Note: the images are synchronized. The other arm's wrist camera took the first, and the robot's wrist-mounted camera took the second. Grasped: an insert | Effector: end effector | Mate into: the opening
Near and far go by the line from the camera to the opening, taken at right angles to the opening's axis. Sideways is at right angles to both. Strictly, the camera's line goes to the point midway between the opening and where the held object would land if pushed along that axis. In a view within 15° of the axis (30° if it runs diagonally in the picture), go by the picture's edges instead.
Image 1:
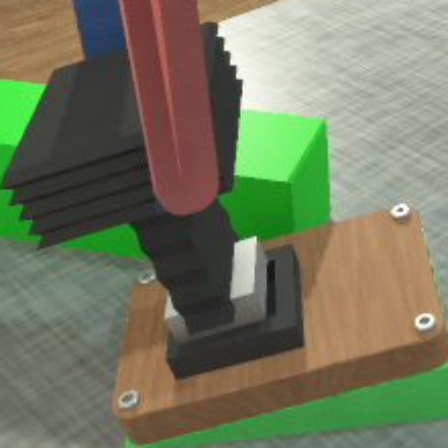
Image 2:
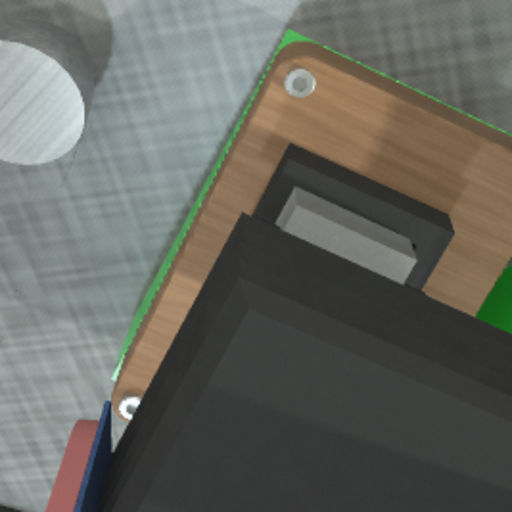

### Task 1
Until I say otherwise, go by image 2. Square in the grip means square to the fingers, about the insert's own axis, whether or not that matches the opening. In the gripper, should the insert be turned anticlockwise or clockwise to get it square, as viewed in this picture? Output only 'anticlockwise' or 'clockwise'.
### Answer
anticlockwise
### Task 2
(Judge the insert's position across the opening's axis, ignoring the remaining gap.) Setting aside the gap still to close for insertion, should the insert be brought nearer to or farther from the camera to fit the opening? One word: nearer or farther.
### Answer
farther
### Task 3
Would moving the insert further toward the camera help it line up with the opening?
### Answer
No
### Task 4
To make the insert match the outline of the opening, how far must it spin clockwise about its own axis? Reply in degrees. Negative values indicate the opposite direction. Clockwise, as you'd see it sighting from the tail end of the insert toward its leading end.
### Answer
-1.4
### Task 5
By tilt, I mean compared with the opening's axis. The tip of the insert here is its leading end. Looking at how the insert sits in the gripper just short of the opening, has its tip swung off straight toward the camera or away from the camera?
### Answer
Its tip has swung 2.6° away from the camera.
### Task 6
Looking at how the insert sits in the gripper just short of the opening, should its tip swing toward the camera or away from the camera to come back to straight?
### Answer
Its tip should swing 2.6° toward the camera.
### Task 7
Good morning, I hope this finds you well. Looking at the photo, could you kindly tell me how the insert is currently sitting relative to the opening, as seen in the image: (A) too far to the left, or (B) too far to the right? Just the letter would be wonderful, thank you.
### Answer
A
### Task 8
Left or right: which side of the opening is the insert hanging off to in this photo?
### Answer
left
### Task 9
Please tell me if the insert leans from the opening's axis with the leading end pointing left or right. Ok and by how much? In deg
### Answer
Left, 3.0°
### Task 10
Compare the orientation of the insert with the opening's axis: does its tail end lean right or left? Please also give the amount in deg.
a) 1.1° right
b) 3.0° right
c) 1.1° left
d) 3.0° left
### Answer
b
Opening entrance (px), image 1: (232, 298)
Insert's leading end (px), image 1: (225, 302)
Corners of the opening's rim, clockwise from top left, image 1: (191, 280), (274, 259), (276, 316), (186, 340)
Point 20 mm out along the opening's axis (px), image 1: (210, 246)
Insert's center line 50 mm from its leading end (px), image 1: (154, 165)
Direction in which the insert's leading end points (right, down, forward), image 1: [0.26, 0.81, 0.52]
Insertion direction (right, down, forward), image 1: [0.20, 0.82, 0.54]
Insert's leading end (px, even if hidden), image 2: (322, 263)
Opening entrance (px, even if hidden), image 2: (331, 271)
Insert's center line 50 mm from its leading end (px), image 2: (344, 420)
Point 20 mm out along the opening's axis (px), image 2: (334, 328)
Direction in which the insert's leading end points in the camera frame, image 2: [-0.07, -0.24, 0.97]
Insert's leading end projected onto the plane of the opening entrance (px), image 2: (322, 260)
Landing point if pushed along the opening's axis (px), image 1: (227, 305)
